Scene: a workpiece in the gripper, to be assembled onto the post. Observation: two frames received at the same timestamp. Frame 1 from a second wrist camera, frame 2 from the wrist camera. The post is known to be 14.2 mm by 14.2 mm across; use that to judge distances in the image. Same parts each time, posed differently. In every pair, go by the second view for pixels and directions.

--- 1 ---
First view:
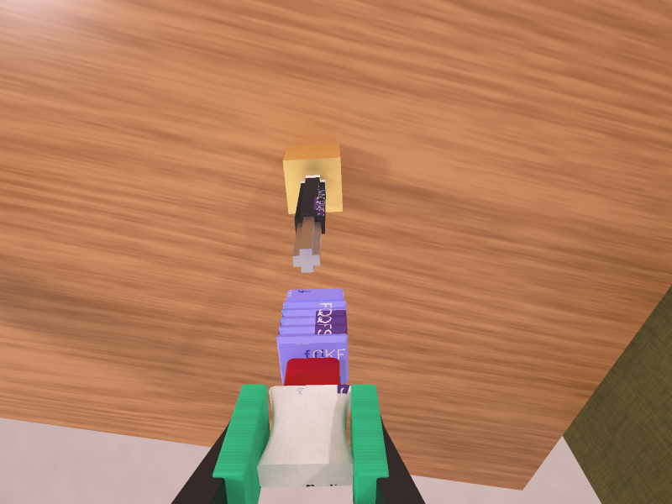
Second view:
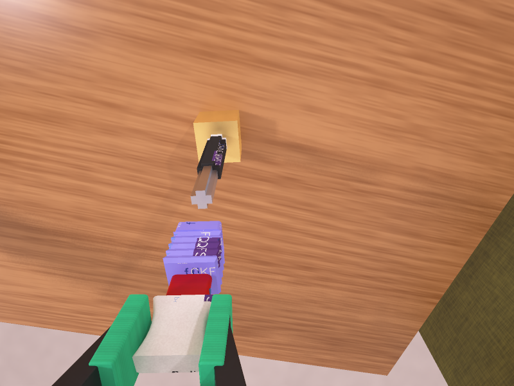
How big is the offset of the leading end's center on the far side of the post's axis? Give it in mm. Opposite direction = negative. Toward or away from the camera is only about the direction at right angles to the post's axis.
-2.0

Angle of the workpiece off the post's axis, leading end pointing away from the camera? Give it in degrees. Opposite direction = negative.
-1

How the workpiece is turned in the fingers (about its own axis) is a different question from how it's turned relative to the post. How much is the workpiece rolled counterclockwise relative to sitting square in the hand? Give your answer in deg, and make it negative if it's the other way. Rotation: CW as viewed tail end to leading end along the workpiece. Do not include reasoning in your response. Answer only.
2

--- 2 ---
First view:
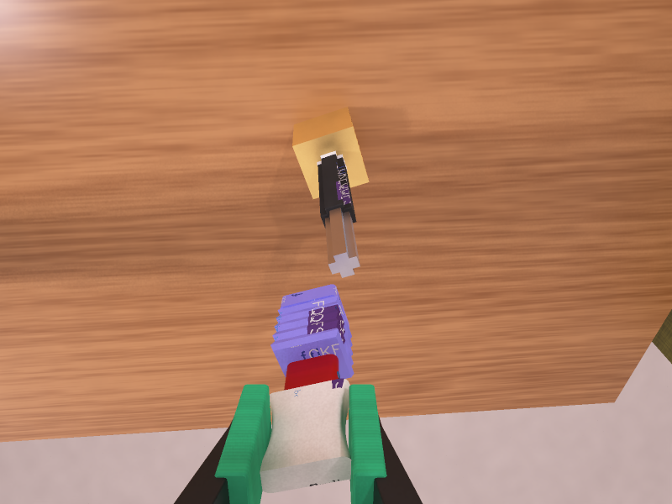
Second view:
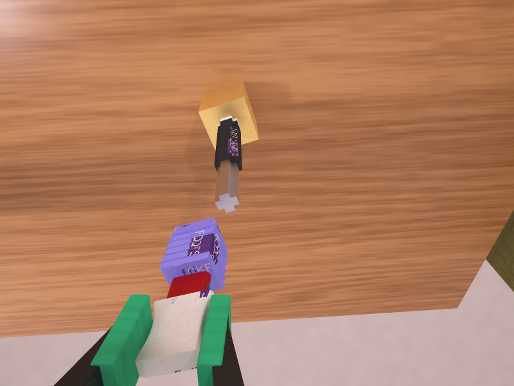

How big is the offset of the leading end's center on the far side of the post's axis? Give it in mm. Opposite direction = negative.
5.3

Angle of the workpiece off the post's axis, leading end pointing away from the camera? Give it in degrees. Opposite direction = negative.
7

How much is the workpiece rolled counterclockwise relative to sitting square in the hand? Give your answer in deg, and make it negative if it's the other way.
16

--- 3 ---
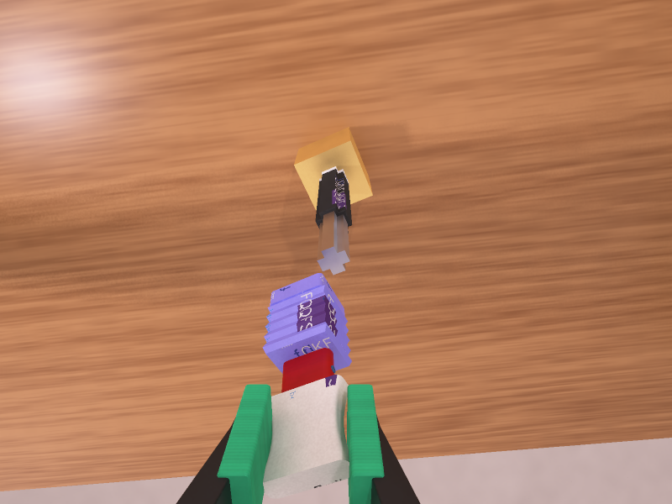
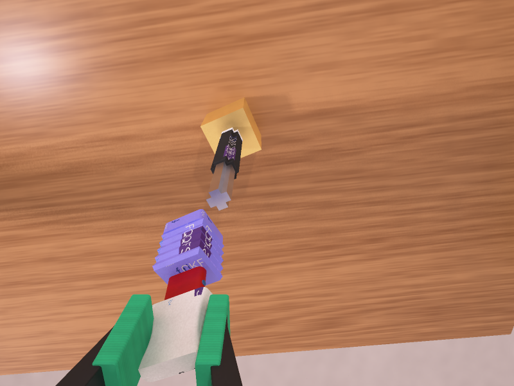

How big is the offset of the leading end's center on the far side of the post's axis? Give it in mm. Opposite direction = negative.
7.2

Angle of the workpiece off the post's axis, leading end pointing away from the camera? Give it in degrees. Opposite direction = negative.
-5

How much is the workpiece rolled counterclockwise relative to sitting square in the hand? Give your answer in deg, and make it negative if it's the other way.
25

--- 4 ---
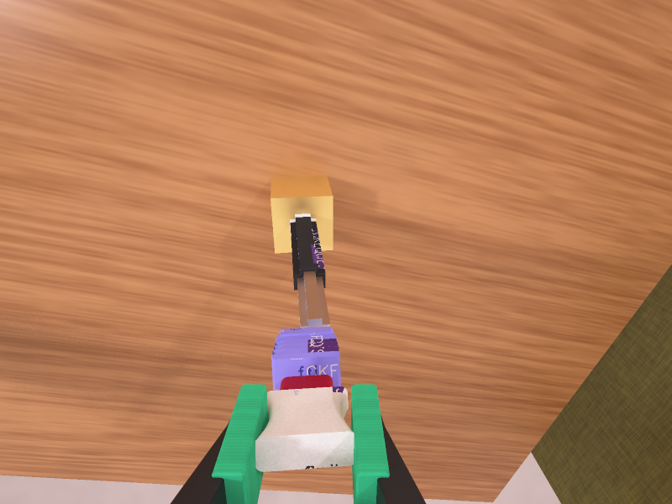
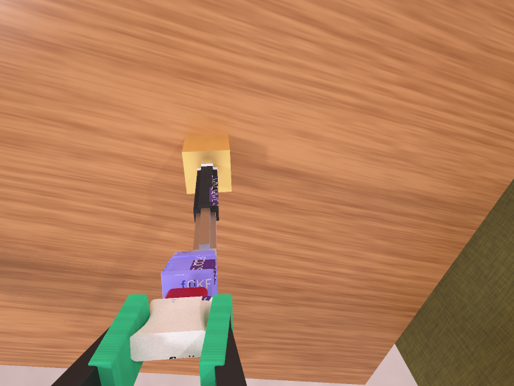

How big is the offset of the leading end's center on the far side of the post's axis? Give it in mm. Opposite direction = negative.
0.6

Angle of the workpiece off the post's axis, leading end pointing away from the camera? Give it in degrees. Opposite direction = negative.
22

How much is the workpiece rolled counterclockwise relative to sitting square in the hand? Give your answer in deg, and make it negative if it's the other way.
2
